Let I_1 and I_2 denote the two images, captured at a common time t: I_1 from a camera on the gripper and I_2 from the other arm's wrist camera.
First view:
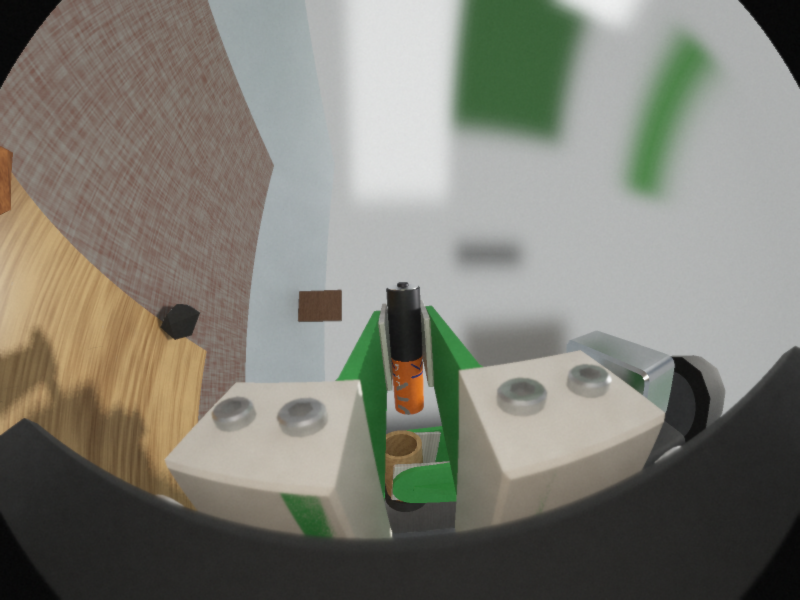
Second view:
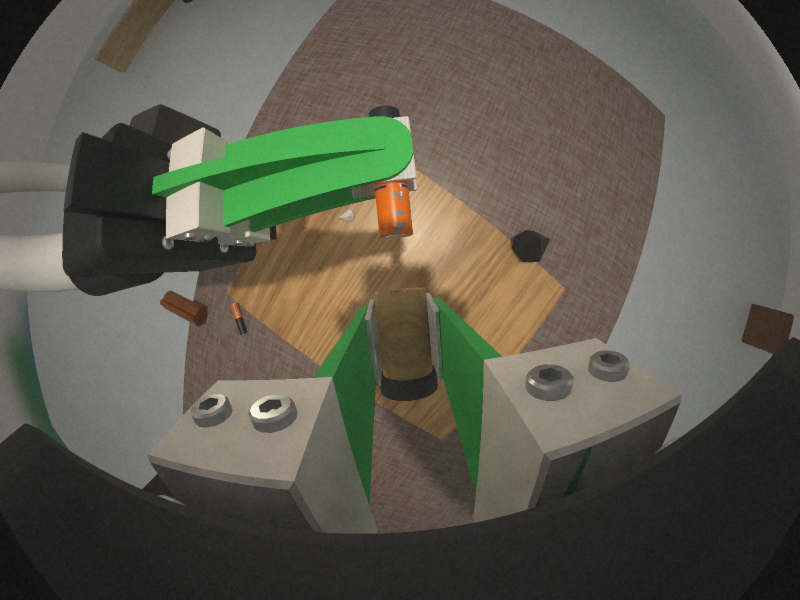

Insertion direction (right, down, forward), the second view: [0.10, 0.99, 0.09]

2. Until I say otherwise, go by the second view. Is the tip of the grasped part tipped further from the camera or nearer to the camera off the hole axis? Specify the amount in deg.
Further, 2°

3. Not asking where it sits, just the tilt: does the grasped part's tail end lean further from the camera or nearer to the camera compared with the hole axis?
Nearer
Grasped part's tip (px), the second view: (396, 236)
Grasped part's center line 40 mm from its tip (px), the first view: (403, 299)

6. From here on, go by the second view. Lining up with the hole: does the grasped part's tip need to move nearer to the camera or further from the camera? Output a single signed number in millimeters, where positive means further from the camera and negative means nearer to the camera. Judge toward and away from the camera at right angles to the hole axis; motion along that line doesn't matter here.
+5.2

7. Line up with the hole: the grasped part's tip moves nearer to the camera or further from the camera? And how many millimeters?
Further, 5.2 mm
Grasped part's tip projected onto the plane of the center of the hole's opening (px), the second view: (401, 291)
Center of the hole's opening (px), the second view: (399, 290)

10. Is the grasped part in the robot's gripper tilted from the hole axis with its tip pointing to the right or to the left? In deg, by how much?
0°
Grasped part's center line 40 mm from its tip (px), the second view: (384, 122)

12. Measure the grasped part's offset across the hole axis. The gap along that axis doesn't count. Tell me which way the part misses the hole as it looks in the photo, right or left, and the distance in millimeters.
Right, 0.6 millimeters

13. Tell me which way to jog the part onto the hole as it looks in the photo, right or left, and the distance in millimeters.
Left, 0.6 millimeters
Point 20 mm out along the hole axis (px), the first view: (394, 403)
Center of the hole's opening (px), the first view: (399, 443)
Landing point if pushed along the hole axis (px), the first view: (412, 441)
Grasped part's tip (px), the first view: (409, 407)
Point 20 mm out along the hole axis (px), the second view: (393, 230)
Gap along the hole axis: 16.9 mm
